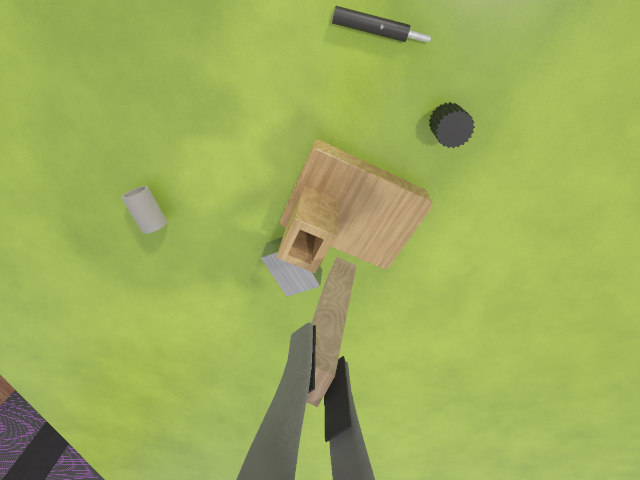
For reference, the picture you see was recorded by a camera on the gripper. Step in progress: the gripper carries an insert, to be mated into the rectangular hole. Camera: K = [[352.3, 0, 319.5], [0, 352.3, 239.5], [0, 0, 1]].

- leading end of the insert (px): [341, 272]
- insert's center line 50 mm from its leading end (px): [328, 318]
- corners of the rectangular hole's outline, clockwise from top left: [299, 229], [324, 239], [310, 264], [287, 254]
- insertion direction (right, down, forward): [0.08, -0.53, 0.84]
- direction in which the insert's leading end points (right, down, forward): [0.18, -0.37, 0.91]
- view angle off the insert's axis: 28 degrees
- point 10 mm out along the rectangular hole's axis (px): [303, 256]
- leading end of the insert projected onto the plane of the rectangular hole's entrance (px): [341, 270]
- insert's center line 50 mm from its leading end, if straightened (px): [337, 333]
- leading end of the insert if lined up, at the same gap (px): [305, 249]
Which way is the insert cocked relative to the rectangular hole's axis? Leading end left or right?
right
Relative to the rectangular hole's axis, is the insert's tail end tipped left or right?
left
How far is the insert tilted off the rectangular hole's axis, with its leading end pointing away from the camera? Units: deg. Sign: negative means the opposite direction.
10
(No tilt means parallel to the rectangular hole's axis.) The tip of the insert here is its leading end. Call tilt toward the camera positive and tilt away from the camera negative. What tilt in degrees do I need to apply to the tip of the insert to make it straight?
+10°
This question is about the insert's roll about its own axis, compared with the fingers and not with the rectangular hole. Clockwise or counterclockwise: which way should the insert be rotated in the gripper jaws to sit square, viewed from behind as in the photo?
Clockwise
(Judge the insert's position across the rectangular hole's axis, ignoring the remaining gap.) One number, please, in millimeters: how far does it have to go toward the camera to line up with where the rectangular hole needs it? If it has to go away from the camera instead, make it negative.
+13.8 mm
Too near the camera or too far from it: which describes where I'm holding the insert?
Too far from it.
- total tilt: 12 degrees
